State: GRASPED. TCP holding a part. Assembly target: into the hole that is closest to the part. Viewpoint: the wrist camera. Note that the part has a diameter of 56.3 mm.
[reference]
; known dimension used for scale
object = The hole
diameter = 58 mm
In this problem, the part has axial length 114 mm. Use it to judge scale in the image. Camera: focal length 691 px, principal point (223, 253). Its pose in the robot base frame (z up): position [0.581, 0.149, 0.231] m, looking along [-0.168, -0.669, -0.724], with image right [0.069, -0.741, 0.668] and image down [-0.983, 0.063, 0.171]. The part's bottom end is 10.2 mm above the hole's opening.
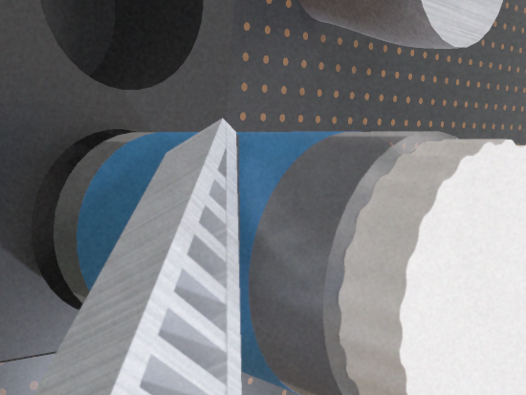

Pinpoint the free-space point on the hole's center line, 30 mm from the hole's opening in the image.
(177, 239)

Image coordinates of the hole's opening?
(117, 223)

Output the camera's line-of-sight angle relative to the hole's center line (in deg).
34.6

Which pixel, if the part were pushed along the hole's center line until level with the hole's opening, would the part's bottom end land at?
(118, 222)

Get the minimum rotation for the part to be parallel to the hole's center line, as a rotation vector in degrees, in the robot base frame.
[3, -2, 0]

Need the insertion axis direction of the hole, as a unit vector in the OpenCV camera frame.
[-0.67, -0.17, 0.72]

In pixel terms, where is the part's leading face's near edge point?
(59, 208)

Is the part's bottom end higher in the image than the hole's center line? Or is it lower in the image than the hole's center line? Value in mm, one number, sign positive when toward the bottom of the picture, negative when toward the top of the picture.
0

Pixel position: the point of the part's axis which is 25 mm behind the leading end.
(187, 237)

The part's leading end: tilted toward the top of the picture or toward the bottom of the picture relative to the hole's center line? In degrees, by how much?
1.7 deg down

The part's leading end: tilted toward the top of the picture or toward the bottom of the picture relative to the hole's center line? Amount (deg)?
1.7 deg down

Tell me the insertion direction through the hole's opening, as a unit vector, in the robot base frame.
[0.00, 0.00, -1.00]

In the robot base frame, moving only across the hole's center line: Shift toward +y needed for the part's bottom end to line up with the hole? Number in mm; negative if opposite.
0

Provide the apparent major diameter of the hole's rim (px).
187

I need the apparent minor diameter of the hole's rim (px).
156

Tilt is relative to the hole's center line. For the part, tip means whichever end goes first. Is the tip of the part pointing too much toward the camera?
No

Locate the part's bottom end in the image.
(137, 227)
